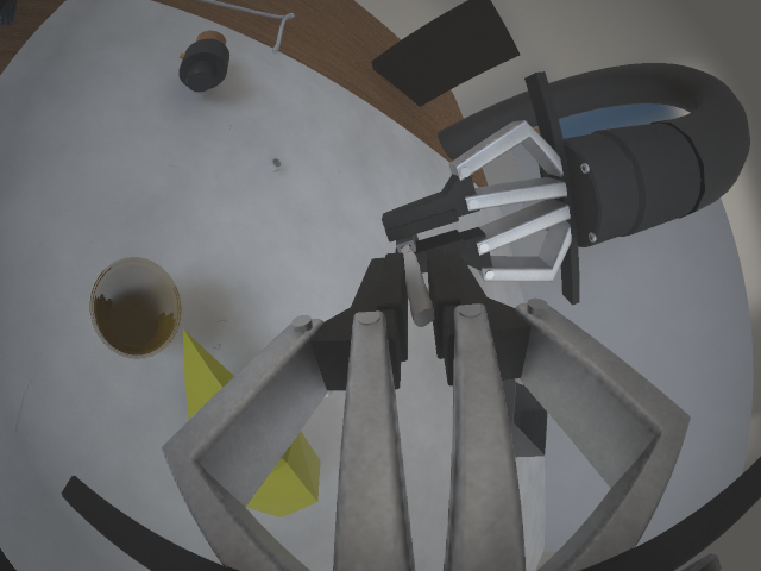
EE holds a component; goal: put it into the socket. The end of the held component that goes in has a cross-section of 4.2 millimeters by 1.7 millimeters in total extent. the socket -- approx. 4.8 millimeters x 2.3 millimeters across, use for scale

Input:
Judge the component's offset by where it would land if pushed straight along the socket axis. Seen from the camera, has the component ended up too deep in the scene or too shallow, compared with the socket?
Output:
Too shallow

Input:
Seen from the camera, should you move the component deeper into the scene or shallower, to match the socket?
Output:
Deeper

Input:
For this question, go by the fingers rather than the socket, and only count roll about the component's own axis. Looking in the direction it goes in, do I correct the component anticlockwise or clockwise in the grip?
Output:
clockwise

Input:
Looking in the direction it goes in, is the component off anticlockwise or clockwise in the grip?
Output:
anticlockwise

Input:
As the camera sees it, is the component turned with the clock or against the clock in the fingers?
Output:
against

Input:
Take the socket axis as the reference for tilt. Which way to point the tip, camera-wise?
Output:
Toward the camera.

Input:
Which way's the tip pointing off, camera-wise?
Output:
Away from the camera.

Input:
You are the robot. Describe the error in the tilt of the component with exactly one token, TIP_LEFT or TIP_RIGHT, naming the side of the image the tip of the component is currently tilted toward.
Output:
TIP_LEFT

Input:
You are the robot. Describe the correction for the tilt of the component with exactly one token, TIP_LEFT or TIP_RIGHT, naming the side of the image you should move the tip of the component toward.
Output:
TIP_RIGHT

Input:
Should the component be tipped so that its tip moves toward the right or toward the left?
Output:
Its tip should move toward the right.
